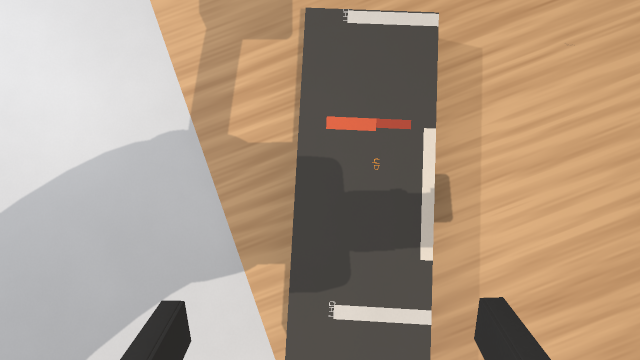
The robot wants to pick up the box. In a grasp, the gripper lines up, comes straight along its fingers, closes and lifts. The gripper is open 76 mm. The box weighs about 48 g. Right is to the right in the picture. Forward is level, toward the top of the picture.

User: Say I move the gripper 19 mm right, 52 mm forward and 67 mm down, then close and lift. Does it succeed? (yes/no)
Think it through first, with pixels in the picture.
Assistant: Open fingertips: (288, 161) and (458, 158)
Their height above the table: 13 mm
Way in: clear.
The fingers overlap it by 13 mm from their tips.
Width at the pads: 59 mm
Once gripped, the pads press on it head-on.
Weight: about 48 g
Center of mass: (362, 182)
The pads can hold that.
Answer: yes
